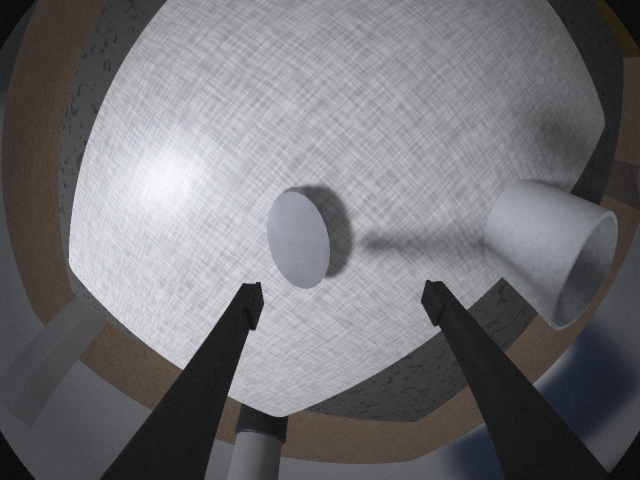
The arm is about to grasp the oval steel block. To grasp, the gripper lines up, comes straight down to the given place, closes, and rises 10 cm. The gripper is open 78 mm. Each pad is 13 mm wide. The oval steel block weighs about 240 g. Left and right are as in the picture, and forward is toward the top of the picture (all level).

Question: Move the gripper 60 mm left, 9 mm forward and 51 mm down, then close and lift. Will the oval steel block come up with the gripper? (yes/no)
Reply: no

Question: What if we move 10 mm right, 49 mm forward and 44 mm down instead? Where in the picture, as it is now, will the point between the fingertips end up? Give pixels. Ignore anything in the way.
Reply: (359, 174)

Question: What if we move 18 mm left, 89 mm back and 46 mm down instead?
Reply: (313, 344)

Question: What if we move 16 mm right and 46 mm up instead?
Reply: (402, 373)

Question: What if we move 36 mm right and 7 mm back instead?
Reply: (414, 303)

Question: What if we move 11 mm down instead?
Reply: (343, 281)

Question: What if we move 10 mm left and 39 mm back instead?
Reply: (323, 348)

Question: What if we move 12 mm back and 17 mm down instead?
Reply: (341, 293)

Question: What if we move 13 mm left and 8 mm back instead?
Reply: (317, 307)
